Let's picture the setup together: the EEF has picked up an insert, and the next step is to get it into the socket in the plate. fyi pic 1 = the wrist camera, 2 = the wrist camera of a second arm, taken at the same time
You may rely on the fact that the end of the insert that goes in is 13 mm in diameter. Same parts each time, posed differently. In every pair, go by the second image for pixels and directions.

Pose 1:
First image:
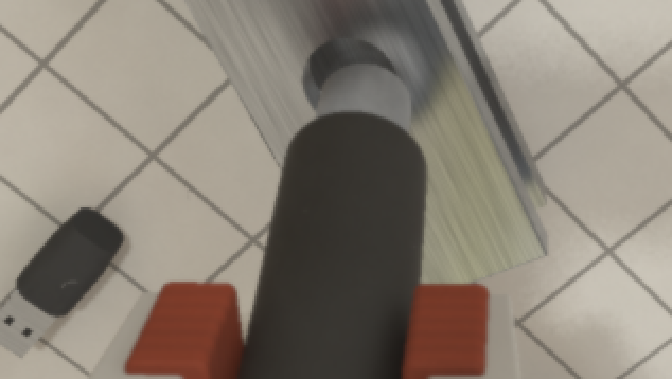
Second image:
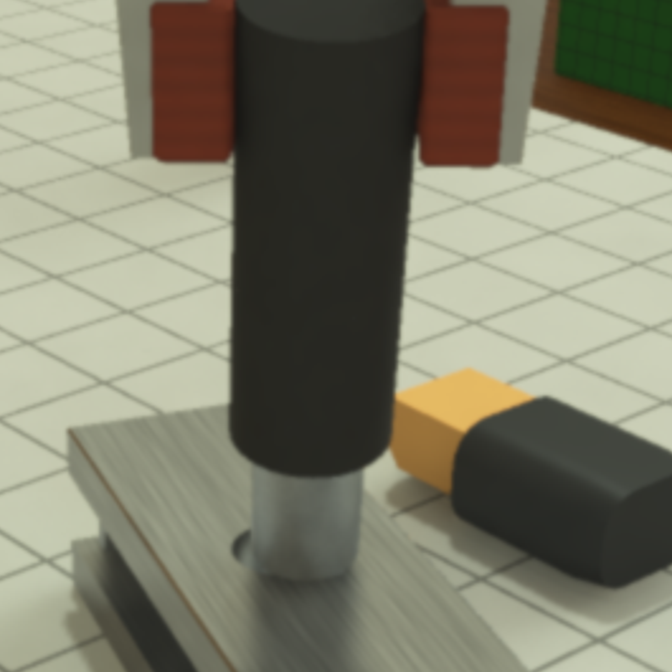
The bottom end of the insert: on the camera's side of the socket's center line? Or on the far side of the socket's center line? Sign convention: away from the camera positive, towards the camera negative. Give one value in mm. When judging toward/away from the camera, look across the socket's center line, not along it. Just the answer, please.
-2
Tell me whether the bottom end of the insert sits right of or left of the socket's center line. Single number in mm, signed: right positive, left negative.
2
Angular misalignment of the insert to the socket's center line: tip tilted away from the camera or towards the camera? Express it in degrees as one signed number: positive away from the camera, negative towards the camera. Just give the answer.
9.6

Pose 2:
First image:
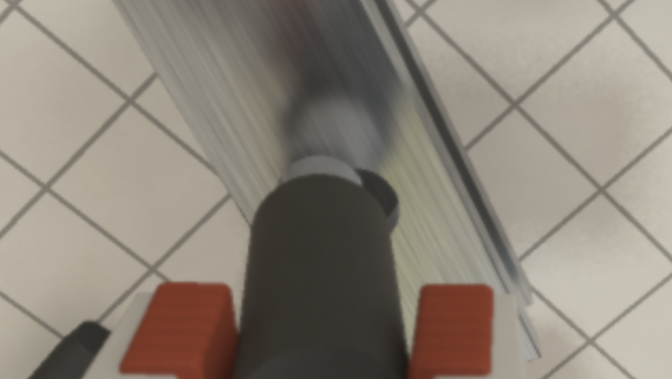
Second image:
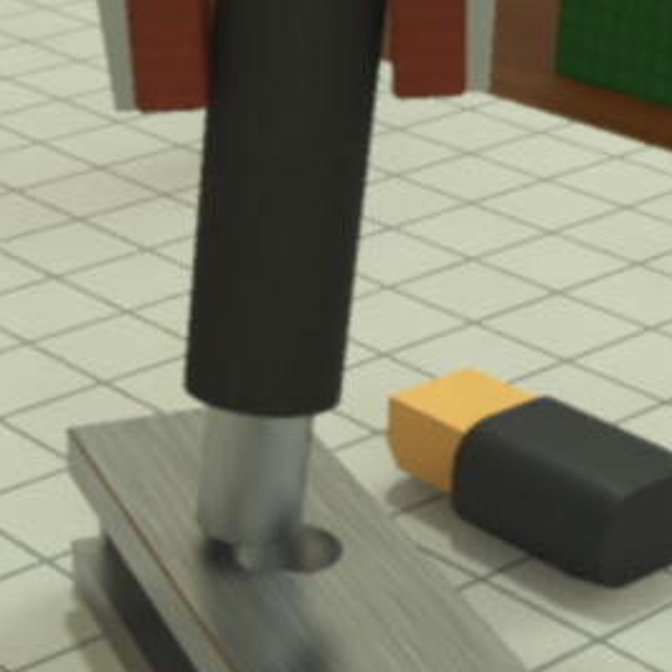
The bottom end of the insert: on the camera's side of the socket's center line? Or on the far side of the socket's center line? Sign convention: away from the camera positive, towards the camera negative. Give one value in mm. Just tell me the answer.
3
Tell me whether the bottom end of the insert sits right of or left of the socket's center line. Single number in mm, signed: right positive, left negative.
-5
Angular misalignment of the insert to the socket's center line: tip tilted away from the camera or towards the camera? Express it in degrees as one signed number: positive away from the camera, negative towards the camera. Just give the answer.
-5.7

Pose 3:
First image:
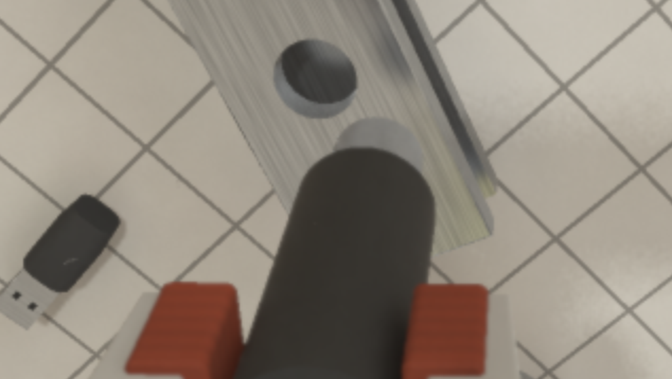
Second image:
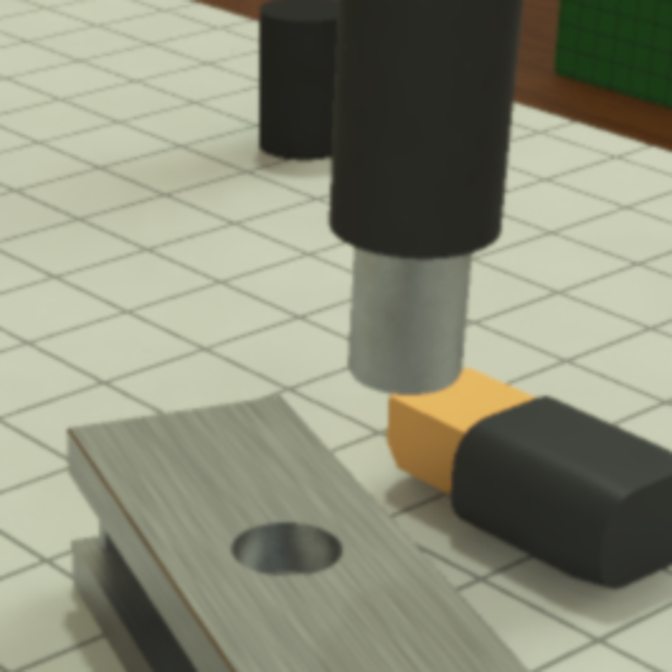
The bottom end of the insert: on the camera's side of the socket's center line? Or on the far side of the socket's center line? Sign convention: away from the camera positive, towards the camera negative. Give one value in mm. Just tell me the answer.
-3
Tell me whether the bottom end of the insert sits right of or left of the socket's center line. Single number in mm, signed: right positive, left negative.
13
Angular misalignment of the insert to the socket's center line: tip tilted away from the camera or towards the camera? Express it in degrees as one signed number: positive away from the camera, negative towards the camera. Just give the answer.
1.6

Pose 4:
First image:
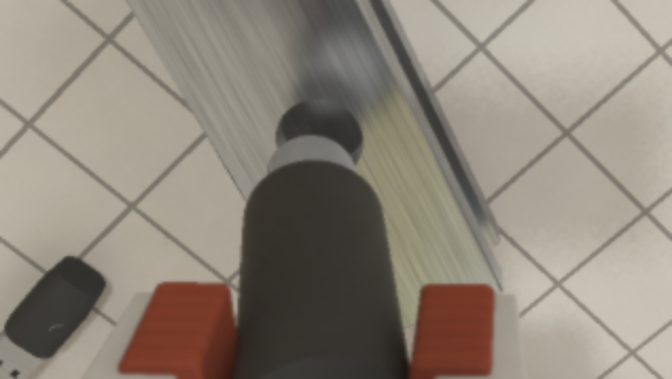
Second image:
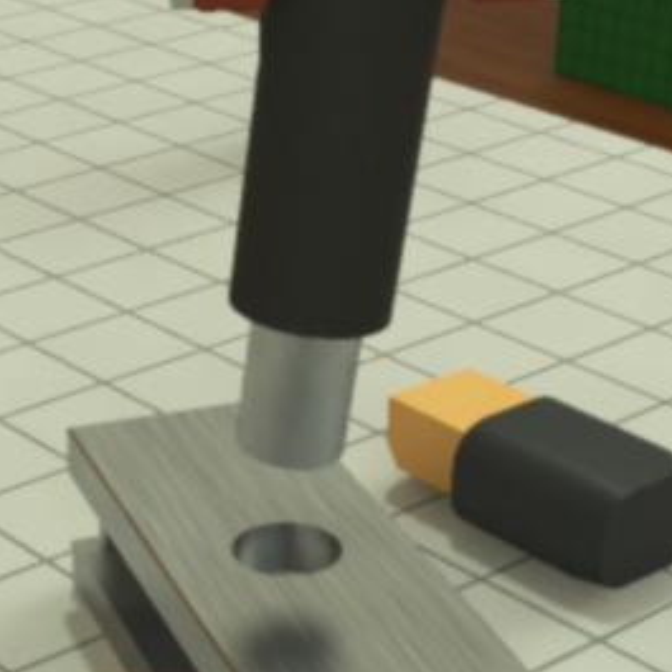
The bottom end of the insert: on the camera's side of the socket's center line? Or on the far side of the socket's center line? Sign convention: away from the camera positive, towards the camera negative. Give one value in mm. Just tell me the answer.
0
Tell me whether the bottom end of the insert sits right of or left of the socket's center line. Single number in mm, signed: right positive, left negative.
0
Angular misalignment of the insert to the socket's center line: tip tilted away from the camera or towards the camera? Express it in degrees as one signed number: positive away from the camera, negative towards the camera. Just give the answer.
-2.0

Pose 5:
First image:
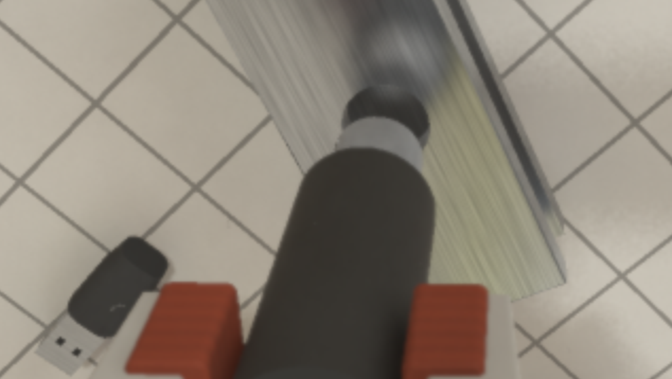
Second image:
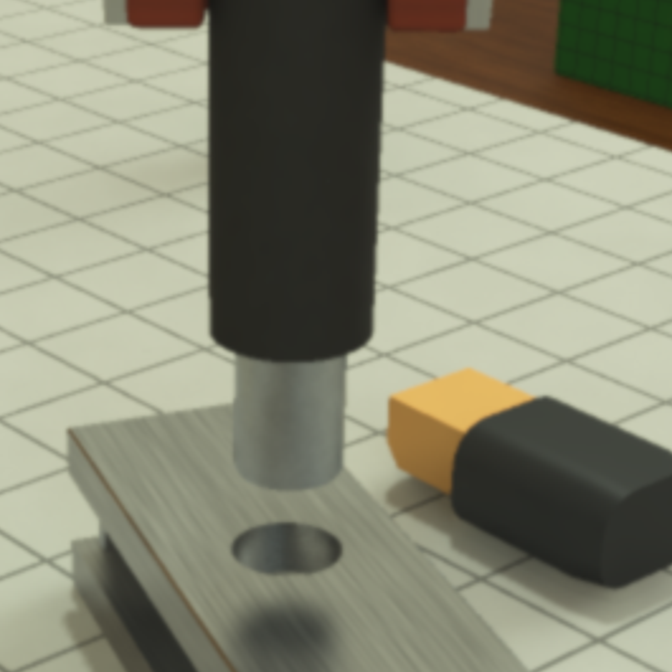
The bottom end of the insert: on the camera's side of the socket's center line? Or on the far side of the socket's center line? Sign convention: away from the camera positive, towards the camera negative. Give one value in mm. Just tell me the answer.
0
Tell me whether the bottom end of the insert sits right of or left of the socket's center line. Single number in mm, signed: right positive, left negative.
0
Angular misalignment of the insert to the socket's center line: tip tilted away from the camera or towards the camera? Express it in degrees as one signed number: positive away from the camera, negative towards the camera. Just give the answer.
0.0
